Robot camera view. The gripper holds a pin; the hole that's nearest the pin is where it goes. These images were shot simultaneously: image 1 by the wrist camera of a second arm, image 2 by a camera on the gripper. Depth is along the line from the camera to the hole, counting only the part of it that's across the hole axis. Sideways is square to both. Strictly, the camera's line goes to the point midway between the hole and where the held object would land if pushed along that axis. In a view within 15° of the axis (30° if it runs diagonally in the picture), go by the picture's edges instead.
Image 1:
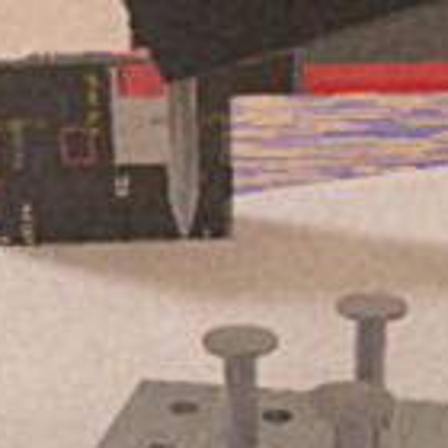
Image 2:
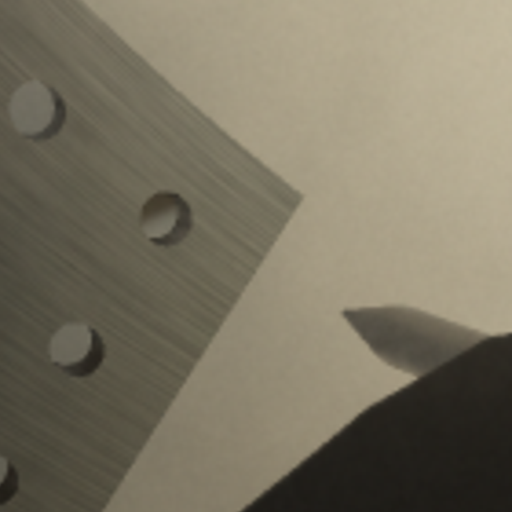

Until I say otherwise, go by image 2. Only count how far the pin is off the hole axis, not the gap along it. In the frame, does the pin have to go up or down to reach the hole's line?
It has to go up in the frame.
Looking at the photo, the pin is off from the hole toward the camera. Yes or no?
No
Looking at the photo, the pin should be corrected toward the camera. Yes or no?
Yes
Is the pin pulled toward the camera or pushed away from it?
pushed
